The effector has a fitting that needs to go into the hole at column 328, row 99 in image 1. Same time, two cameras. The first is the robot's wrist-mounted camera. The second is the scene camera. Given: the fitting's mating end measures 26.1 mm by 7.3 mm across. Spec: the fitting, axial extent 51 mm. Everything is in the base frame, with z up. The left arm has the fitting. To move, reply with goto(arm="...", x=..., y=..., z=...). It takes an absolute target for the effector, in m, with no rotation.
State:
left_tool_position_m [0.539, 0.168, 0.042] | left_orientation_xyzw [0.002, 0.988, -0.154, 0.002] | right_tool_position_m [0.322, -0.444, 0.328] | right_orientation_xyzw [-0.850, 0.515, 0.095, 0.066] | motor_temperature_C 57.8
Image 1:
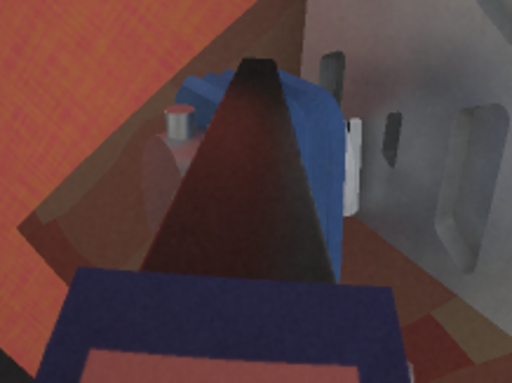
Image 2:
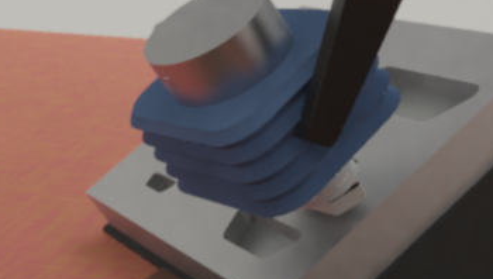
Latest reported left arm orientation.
[0.002, 0.988, -0.154, 0.002]
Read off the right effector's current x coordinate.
0.322 m
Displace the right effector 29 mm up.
goto(arm="right", x=0.322, y=-0.444, z=0.357)
